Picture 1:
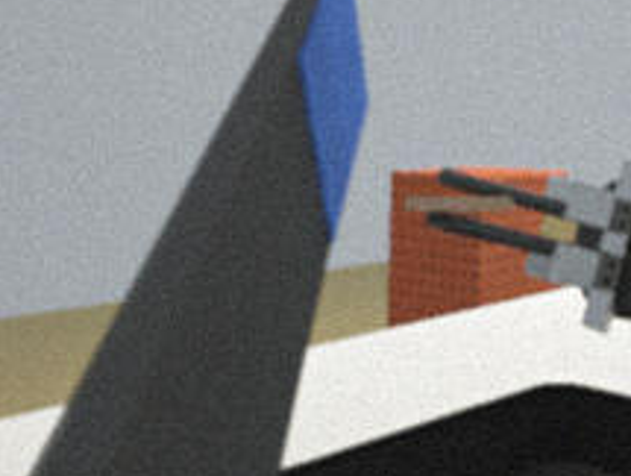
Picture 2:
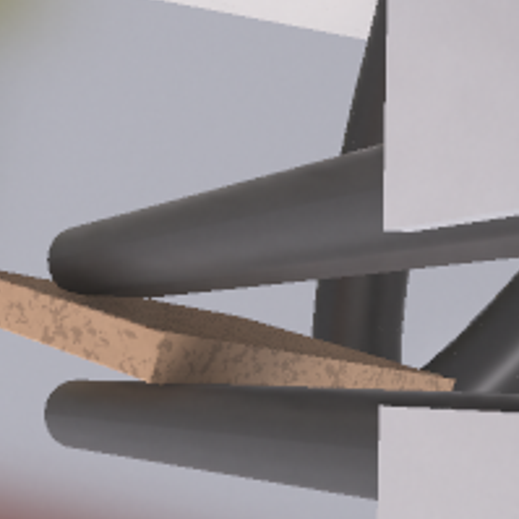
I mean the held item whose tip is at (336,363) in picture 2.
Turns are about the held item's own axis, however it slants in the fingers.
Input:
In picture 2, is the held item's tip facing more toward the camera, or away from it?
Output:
Away
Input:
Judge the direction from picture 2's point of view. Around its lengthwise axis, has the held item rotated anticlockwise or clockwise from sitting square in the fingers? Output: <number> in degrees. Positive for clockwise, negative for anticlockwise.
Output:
16
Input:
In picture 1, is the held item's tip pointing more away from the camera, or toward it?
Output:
Toward
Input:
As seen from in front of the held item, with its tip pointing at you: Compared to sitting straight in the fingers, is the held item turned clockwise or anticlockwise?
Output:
Anticlockwise
